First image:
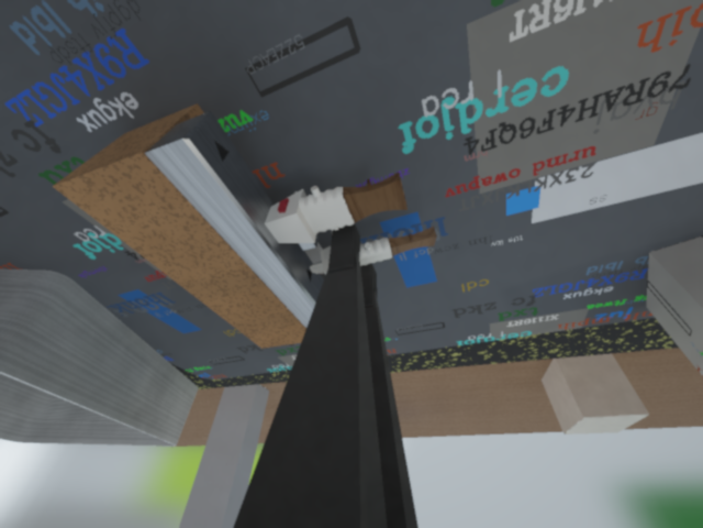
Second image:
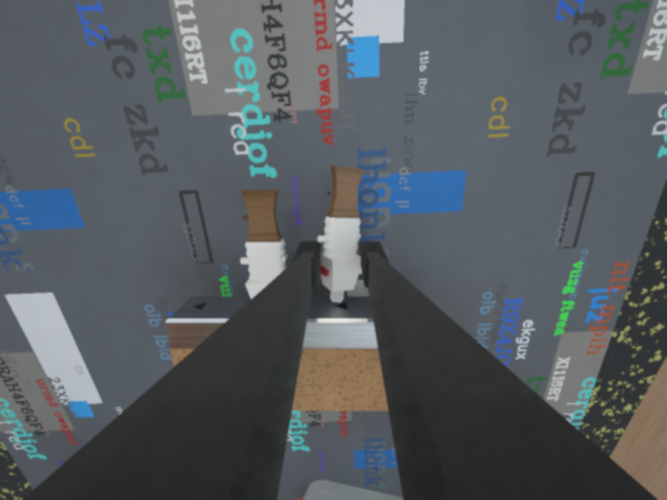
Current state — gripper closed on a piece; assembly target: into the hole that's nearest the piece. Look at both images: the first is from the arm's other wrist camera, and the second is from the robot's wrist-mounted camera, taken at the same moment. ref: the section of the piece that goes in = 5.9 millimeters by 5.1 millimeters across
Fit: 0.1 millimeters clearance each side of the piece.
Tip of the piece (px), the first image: (310, 268)
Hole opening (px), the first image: (309, 274)
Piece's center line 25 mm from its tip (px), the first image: (360, 255)
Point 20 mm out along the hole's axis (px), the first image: (348, 266)
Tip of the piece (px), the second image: (336, 301)
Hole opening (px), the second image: (342, 305)
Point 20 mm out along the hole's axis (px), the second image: (342, 266)
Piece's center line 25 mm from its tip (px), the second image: (340, 249)
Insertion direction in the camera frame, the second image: [0.00, 0.94, 0.33]
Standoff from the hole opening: 1.7 mm
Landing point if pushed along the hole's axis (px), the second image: (336, 304)
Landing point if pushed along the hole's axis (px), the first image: (307, 268)
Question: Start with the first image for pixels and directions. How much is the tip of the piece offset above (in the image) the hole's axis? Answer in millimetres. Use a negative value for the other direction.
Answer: 2.7
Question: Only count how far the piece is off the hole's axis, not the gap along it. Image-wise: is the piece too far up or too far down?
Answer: Too far up
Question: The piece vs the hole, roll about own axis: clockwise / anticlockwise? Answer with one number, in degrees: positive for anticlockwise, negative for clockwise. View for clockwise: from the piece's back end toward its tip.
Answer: 27
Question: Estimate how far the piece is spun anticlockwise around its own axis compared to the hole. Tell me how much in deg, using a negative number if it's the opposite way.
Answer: 27
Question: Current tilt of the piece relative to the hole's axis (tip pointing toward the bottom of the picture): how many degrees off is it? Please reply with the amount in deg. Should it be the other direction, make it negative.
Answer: 3
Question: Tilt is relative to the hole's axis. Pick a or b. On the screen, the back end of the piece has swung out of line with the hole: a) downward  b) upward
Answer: b
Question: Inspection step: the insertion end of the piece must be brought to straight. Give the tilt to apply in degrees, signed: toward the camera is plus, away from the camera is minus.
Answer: -9°
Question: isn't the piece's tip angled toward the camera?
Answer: yes
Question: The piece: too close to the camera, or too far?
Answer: Too close
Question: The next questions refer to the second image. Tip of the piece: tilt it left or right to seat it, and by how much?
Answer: Right by 4°
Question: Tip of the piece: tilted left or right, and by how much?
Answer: Left by 4°
